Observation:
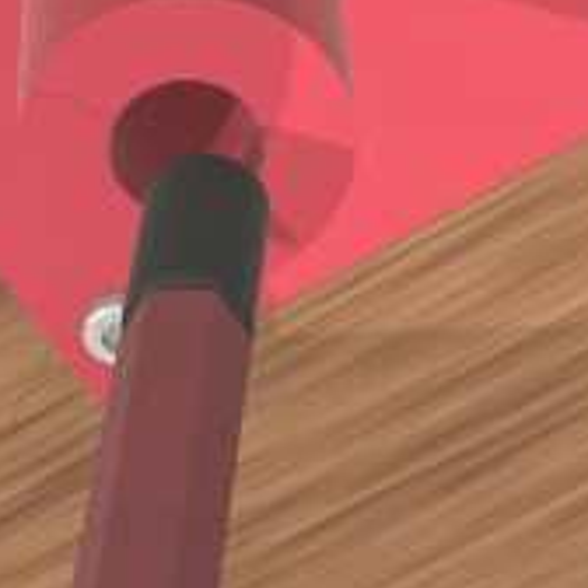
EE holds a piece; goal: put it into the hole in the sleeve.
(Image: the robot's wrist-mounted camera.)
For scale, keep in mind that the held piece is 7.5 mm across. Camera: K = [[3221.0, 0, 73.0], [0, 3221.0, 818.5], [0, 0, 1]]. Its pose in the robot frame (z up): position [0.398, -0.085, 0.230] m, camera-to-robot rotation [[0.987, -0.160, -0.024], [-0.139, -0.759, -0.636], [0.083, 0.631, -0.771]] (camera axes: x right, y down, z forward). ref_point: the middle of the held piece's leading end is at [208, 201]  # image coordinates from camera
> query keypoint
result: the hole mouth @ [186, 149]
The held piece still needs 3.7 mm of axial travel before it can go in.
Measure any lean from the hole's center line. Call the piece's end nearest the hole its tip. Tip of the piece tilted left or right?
Right
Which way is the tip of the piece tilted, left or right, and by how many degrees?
Right, 6 degrees
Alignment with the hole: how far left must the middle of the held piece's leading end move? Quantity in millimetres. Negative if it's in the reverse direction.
1.2
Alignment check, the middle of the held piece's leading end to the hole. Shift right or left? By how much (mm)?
1.2 mm left
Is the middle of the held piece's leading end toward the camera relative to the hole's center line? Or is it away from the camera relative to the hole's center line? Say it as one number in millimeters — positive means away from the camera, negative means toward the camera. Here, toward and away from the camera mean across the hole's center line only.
1.3
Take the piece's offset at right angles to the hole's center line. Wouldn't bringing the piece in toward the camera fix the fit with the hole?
Yes
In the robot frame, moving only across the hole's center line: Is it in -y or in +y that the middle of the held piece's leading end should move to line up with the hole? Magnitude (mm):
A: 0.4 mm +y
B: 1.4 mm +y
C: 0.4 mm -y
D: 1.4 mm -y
B
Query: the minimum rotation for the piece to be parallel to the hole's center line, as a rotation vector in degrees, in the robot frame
[2, 6, 0]
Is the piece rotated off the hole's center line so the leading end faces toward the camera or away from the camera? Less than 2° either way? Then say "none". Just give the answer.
none
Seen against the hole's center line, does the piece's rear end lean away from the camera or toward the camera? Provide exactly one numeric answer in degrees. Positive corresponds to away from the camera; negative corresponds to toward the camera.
-1
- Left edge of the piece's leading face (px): [162, 200]
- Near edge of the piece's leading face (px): [207, 160]
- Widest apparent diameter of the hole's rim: 156 px
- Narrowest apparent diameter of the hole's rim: 135 px
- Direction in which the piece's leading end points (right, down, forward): [0.12, -0.67, 0.73]
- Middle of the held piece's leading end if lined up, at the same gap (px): [186, 182]
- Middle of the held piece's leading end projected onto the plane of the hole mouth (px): [207, 167]
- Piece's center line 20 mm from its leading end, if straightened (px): [214, 399]
